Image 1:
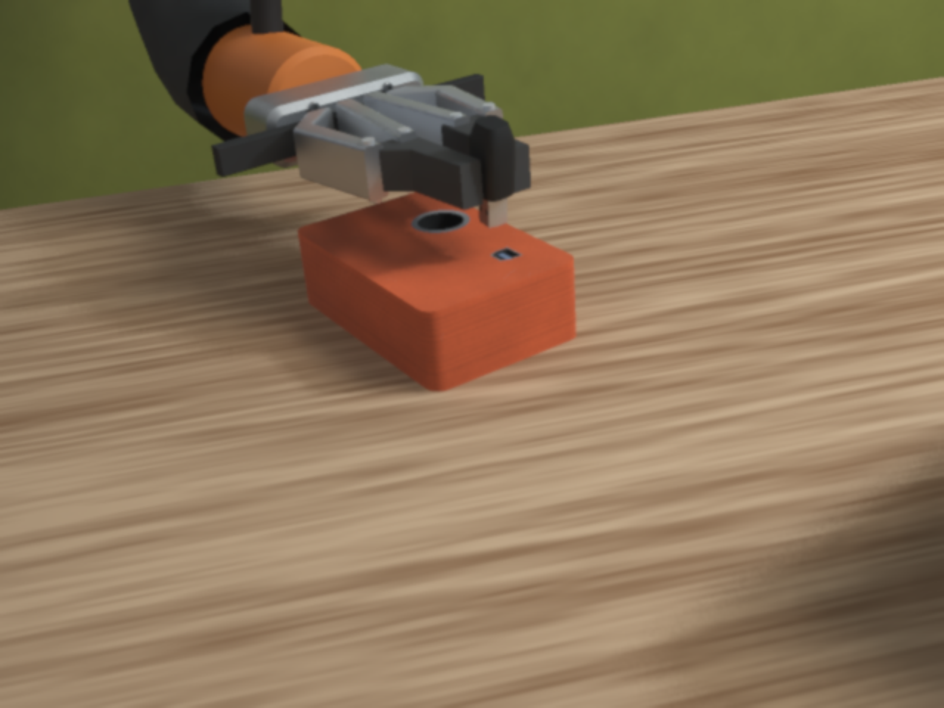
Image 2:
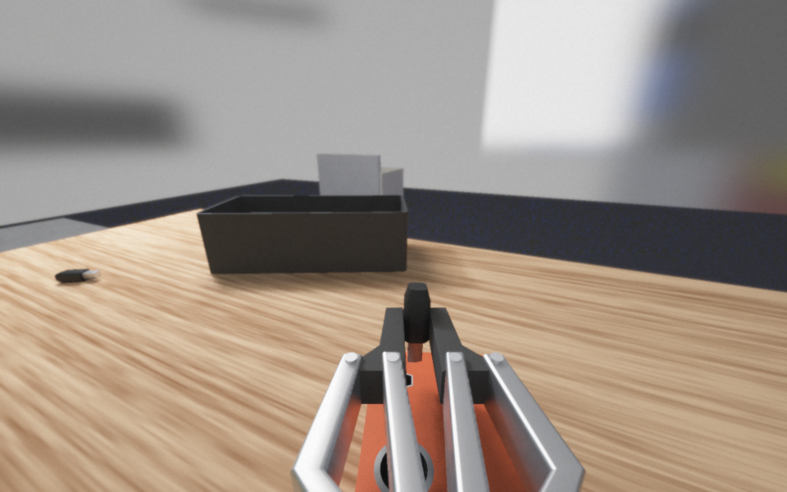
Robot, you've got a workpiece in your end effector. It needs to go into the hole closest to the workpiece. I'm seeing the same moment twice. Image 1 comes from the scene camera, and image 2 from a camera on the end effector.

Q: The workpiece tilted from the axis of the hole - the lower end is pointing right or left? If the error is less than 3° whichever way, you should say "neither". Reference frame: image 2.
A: neither
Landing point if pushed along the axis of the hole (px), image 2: [413, 379]
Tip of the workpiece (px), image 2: [414, 357]
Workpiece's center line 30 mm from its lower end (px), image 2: [417, 301]
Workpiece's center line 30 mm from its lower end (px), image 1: [491, 143]
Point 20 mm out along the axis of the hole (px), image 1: [501, 202]

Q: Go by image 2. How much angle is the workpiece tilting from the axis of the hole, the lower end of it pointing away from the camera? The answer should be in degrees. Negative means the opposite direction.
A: -8

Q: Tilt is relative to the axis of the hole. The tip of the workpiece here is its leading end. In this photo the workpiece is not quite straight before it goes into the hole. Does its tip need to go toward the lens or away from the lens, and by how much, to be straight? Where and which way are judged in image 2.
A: Away from the lens, 8°
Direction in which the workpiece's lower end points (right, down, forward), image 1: [0.01, 0.81, 0.59]
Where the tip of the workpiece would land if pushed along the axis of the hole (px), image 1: [494, 258]
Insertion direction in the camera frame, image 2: [0.00, 0.94, 0.35]
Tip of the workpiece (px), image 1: [492, 221]
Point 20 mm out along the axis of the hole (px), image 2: [404, 348]
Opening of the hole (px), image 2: [404, 380]
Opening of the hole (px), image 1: [505, 254]

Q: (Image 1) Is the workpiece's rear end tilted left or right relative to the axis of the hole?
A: Right

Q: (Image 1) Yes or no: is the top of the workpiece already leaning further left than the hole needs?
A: no
